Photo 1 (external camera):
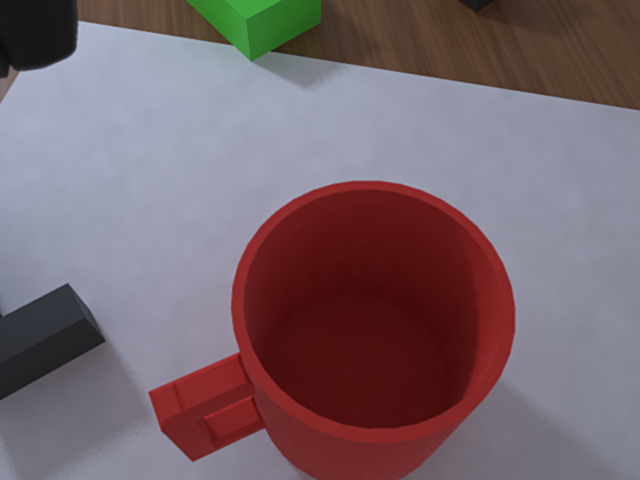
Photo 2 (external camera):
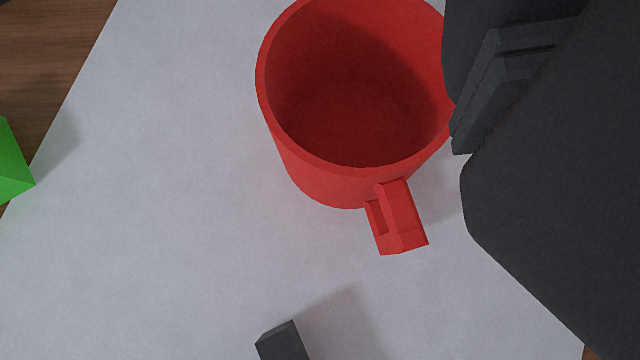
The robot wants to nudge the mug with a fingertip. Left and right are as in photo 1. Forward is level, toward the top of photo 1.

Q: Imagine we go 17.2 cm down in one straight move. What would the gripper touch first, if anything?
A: The mug
